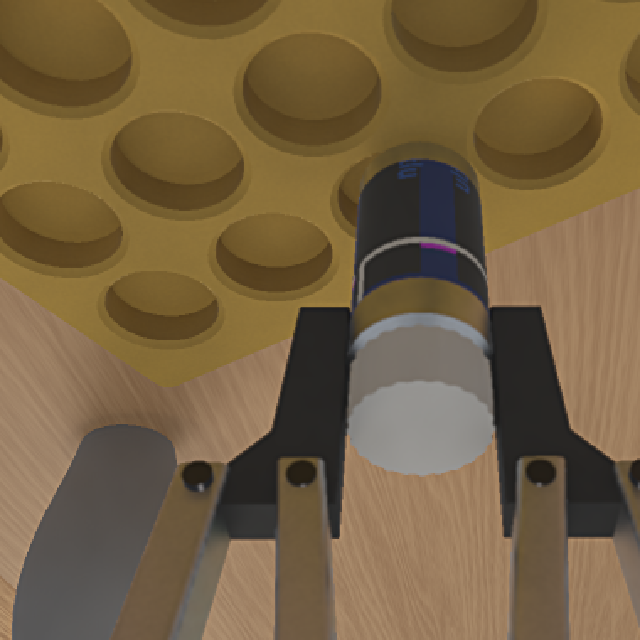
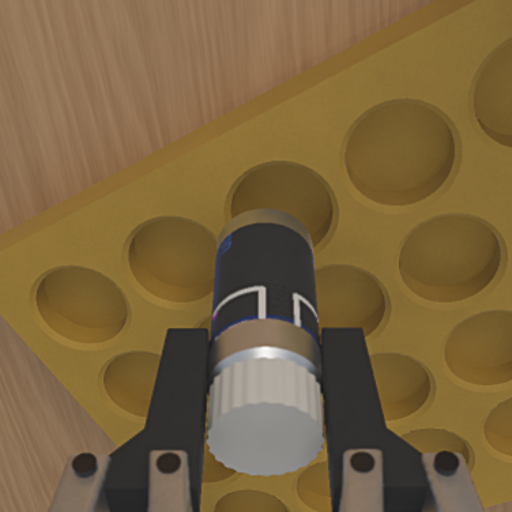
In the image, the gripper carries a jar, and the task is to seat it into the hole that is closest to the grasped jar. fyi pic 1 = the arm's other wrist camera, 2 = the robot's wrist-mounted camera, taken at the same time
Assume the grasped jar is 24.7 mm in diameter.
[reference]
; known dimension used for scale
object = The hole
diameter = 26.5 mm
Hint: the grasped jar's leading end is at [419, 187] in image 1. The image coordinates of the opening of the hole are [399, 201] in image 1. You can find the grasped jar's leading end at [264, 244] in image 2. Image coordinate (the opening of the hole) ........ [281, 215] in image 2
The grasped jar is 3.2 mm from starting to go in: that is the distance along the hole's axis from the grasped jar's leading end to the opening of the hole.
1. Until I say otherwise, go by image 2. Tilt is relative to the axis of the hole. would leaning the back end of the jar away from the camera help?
no
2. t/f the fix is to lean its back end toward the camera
true
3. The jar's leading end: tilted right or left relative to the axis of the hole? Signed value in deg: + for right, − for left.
-5
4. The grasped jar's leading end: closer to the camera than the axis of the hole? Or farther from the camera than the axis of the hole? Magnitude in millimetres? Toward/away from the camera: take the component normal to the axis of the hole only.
Farther, 7.3 mm
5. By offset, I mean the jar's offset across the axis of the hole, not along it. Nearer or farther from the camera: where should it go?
nearer
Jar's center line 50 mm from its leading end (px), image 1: [420, 362]
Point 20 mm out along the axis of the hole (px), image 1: [405, 271]
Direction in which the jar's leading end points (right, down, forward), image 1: [0.00, -0.70, 0.71]
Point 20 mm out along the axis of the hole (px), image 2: [276, 254]
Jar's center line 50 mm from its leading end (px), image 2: [265, 385]
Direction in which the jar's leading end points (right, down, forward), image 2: [0.00, -0.70, 0.71]
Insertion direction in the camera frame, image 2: [0.07, -0.60, 0.80]
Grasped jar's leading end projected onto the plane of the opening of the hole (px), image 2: [265, 238]
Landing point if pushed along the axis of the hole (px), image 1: [418, 176]
